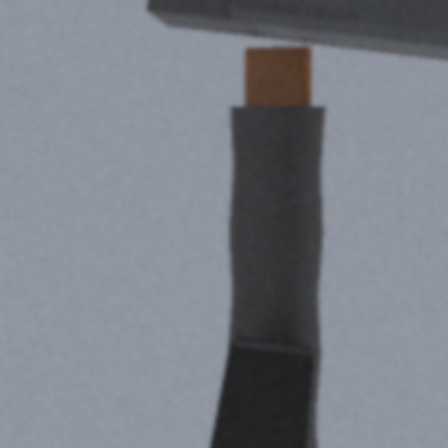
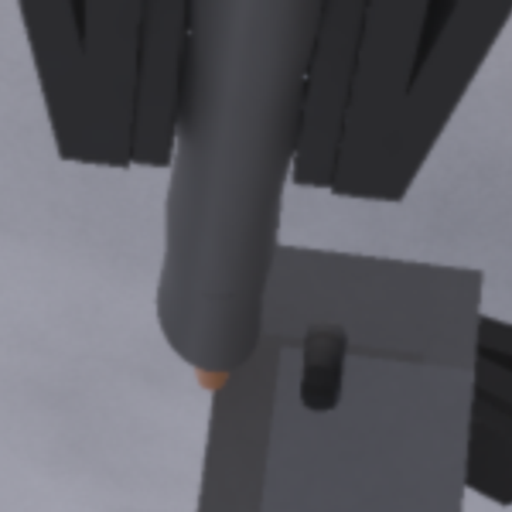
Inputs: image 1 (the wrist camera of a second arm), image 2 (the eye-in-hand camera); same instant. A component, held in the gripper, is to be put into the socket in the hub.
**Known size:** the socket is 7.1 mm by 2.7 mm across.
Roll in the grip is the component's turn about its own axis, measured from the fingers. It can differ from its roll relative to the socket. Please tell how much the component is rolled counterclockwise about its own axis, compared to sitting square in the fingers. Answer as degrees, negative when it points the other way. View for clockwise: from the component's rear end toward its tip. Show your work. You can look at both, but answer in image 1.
Across its tip, its midline runs from [245, 47] to [311, 46]
Square in the fingers, that would run from [242, 47] to [314, 46]
So it's rolled about 22° counterclockwise
Final answer: 22

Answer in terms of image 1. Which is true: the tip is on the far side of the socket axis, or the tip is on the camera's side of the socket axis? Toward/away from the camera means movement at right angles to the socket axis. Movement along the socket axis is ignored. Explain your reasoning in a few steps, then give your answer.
Image 1: tip at [278, 47], socket at [272, 35]
Image 2: tip at [202, 350], socket at [323, 365]
Let g be the gap along the axis, d the offset away from image 1's camera, and s the offset to the right in image 1
s ≈ 0.6 mm
In image 1 it looks 0.9 mm out along the axis: 1.0 g + 0.05 d = 0.9
In image 2 it looks -8.1 mm across the axis (right is positive): -1.0 d + 0.05 s = -8.1
Solving: g = 0.5 mm, d = 8.1 mm
Final answer: far side

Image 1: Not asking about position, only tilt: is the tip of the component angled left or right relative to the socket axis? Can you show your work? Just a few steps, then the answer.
Tip at [278, 47]
20 mm back along its center line: [275, 275]
If it were straight, that would be at [248, 273]
The difference has a component of 26.7 px right
At about 11.11 px/mm, that's 26.7 / 11.11 = 2.4 mm
Its rear end leans asin(2.4 / 20) = 7° that way, so its tip points left
Final answer: left

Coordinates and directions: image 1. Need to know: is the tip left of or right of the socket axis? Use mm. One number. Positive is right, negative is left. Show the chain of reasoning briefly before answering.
Tip at [278, 47], socket at [272, 35]
Gap along the axis ≈ 0.5 mm
Pushed straight in, it lands at [279, 41]
Its miss has a component of 7.5 px right
Scale that way ≈ 11.76 px/mm
Offset = 7.5 / 11.76 = 0.6 mm
Final answer: 0.6

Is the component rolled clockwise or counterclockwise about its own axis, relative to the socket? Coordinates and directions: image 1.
counterclockwise

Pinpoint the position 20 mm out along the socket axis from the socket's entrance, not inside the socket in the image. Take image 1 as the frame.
[240, 275]

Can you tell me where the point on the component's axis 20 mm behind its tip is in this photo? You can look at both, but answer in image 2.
[227, 183]

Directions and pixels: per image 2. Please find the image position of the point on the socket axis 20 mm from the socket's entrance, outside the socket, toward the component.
[366, 166]

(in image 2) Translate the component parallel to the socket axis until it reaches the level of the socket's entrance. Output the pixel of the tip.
[202, 354]

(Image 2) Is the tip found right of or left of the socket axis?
left

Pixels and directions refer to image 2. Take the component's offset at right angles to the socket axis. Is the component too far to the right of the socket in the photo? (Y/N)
N
